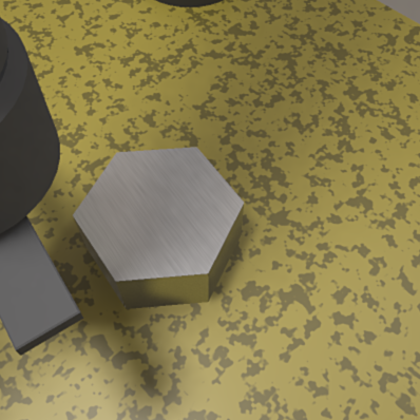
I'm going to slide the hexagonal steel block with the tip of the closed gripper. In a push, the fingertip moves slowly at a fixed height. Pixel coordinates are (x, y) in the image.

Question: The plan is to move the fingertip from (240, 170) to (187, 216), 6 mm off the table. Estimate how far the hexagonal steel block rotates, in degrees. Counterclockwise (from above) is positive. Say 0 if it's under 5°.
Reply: 0
